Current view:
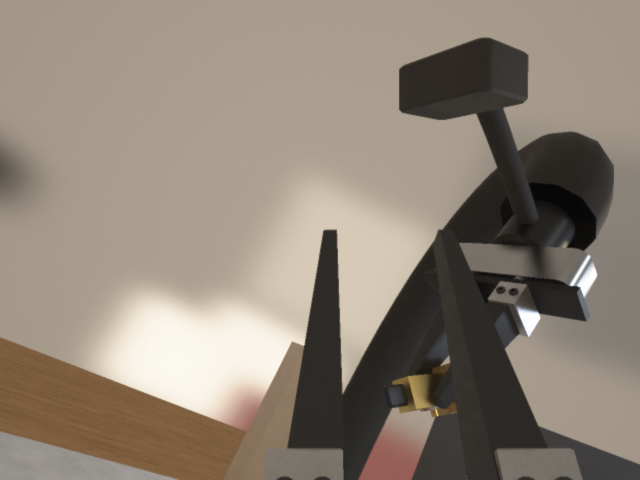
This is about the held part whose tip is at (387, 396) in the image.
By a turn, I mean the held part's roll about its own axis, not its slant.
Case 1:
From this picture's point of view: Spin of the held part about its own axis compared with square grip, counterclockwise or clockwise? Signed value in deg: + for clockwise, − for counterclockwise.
-28
